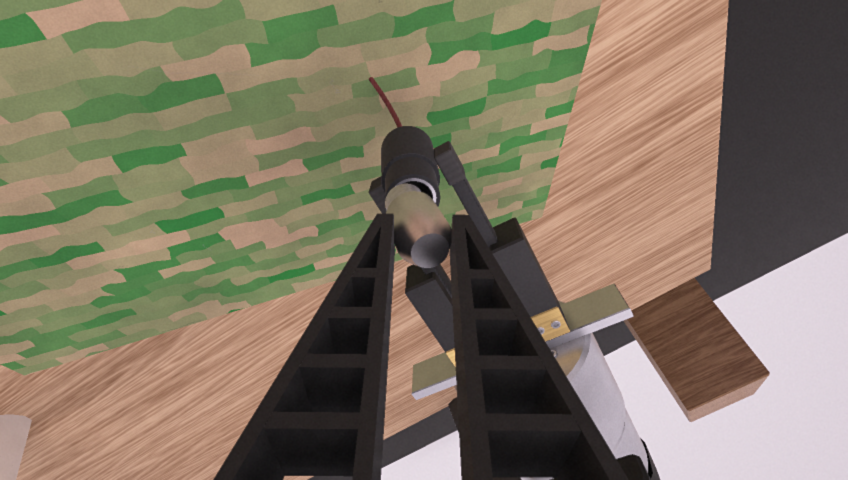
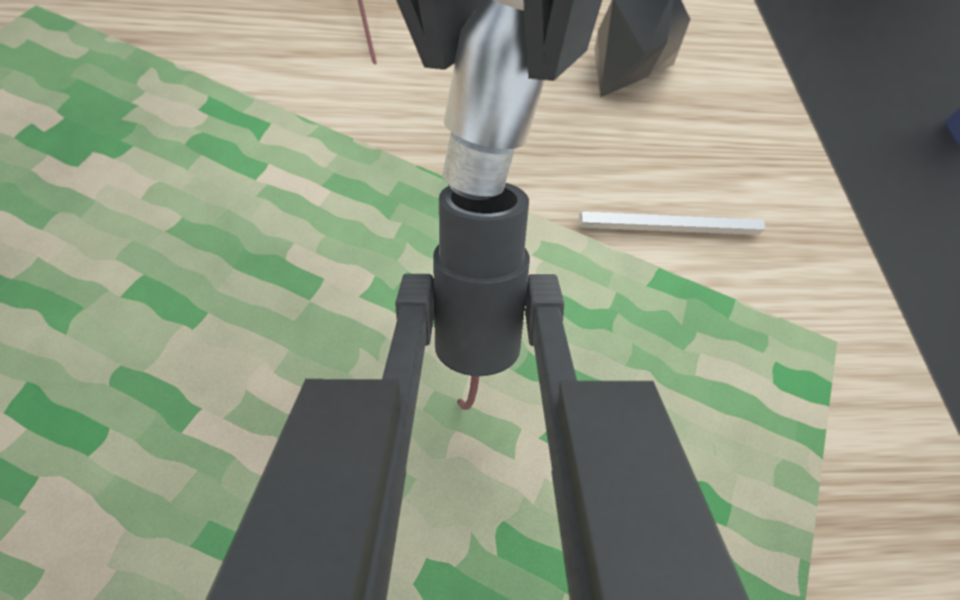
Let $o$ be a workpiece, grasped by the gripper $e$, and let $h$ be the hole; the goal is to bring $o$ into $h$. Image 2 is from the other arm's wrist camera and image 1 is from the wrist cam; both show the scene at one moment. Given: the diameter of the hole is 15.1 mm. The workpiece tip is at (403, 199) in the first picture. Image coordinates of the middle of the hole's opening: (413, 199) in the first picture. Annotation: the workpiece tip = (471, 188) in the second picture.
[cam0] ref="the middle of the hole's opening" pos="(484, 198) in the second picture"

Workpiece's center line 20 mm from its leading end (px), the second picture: (492, 102)
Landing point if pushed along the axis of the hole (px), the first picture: (403, 198)
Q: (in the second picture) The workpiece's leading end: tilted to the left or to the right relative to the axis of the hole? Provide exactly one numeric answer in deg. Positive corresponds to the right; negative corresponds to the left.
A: -11
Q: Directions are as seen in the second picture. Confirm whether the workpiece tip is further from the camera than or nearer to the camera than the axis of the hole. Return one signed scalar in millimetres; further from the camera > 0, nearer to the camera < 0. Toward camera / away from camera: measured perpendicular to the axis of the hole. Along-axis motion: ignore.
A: 2.2
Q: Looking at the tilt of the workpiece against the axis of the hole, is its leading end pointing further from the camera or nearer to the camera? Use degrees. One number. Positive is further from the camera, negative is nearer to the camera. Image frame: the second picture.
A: 0
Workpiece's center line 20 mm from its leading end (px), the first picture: (415, 223)
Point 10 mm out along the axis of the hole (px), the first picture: (414, 212)
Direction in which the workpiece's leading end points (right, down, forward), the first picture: [-0.25, -0.47, 0.85]
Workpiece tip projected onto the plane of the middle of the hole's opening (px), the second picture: (471, 193)
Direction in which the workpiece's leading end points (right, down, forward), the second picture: [-0.23, 0.77, 0.59]
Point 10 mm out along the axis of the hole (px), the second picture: (486, 155)
